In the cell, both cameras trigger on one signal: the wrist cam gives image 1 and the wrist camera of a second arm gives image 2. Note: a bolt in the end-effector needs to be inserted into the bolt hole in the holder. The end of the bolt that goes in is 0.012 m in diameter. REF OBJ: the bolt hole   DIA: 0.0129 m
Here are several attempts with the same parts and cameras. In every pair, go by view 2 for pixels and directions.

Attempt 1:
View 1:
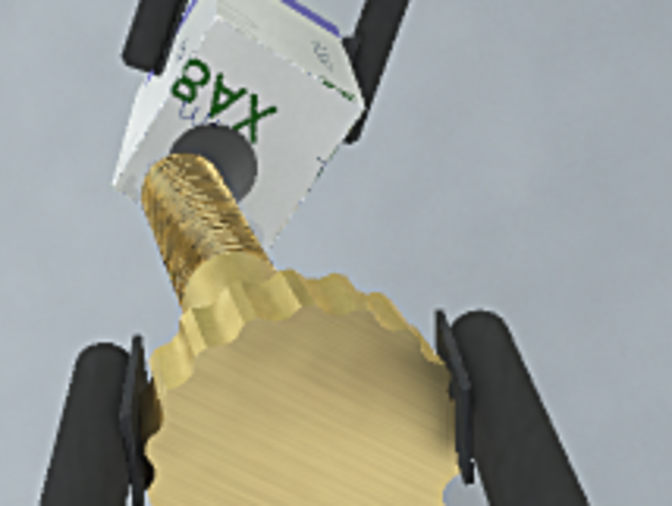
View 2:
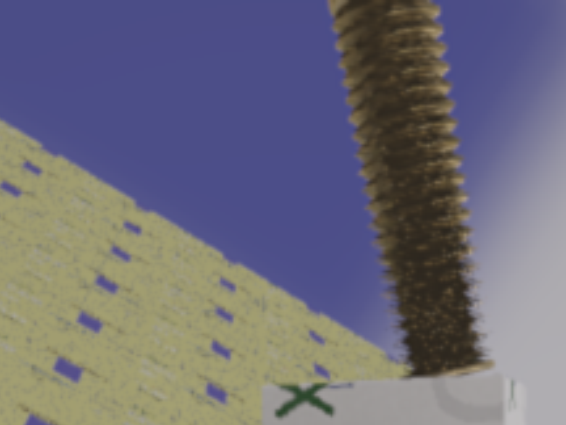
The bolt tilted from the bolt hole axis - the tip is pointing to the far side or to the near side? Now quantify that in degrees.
5 degrees to the far side
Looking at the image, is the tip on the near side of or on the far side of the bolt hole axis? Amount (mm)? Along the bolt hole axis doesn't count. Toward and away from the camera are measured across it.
4.6 mm to the far side
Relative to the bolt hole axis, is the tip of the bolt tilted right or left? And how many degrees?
9 degrees right
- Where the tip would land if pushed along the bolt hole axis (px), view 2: [447, 387]

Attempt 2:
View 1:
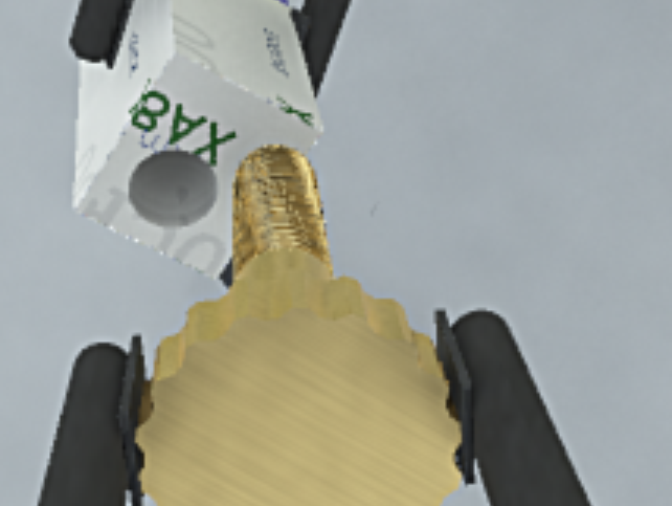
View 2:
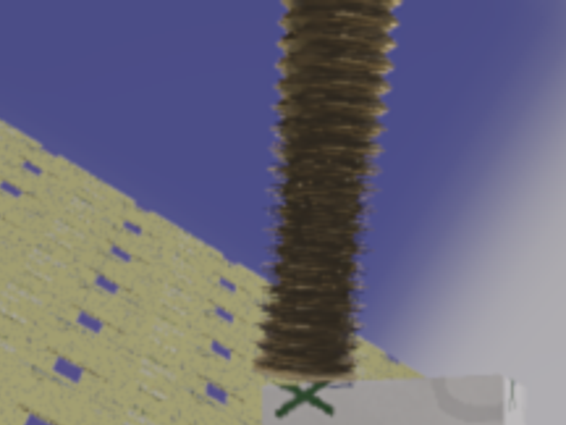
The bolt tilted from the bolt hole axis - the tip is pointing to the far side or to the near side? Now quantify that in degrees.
10 degrees to the far side
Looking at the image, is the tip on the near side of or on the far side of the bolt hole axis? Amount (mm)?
6.0 mm to the near side
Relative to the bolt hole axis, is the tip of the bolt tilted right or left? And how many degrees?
8 degrees left
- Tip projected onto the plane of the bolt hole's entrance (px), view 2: [305, 388]

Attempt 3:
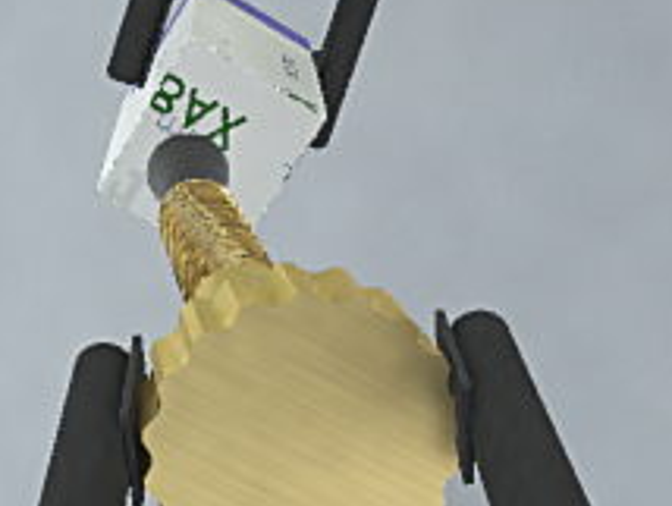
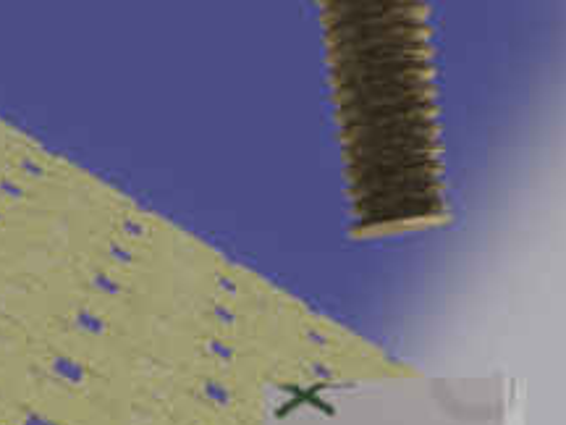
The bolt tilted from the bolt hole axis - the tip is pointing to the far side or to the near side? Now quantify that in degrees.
7 degrees to the far side
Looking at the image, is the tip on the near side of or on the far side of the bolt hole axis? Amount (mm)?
0.4 mm to the far side
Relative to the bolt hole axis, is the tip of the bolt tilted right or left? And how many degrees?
6 degrees right
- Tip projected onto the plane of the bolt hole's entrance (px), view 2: [403, 387]

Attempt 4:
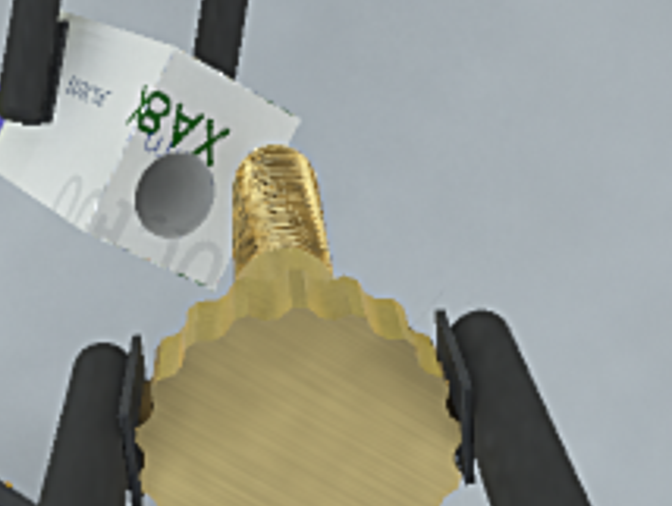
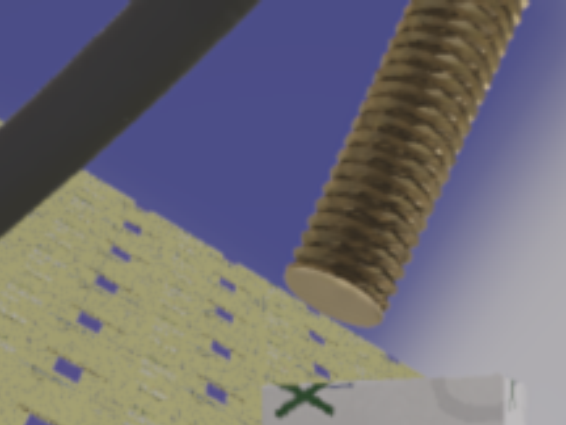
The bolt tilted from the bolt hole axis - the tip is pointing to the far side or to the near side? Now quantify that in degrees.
13 degrees to the near side
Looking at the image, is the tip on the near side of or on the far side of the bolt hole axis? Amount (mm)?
6.2 mm to the near side
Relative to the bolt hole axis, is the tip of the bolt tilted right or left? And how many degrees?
25 degrees left
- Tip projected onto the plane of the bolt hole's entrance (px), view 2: [334, 387]

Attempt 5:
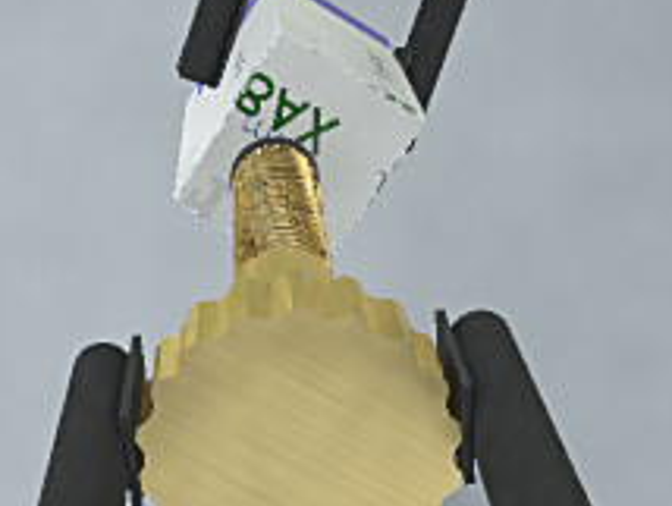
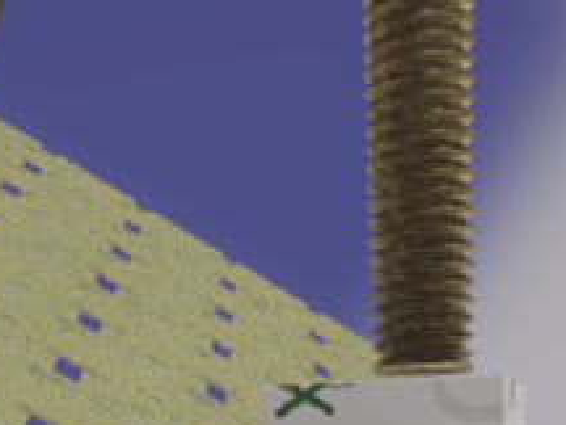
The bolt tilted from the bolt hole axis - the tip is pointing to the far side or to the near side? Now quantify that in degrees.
0 degrees
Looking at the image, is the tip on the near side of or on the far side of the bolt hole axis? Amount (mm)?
0.0 mm
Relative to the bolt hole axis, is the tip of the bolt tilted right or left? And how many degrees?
0 degrees
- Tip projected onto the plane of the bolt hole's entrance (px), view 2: [423, 386]

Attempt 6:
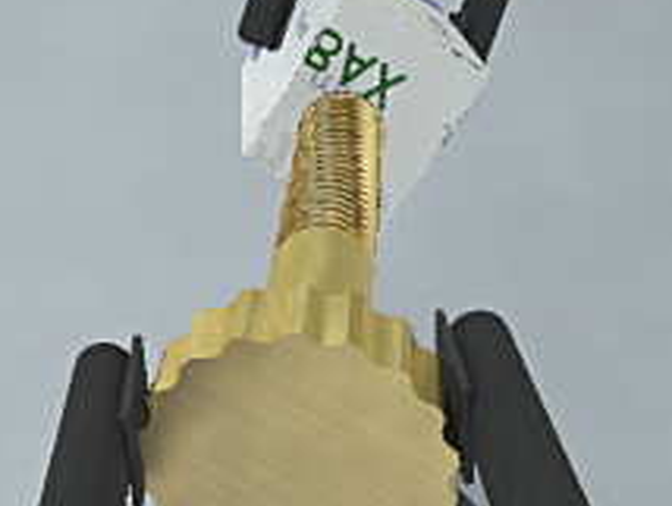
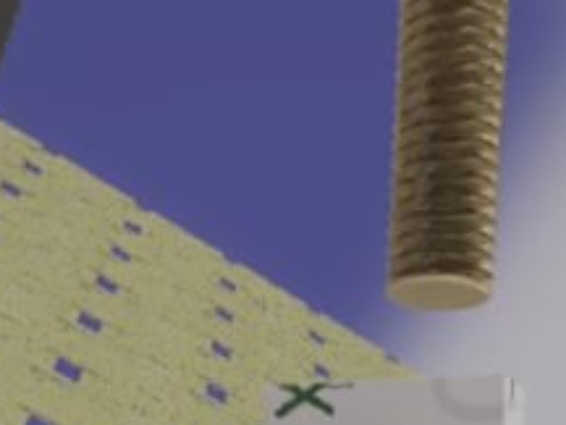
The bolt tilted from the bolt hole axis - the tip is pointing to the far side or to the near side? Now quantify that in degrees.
9 degrees to the near side
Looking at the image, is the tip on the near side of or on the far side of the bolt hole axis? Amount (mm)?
2.6 mm to the near side
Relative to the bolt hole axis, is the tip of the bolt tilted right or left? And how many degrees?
4 degrees left
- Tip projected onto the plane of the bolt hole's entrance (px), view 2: [439, 384]
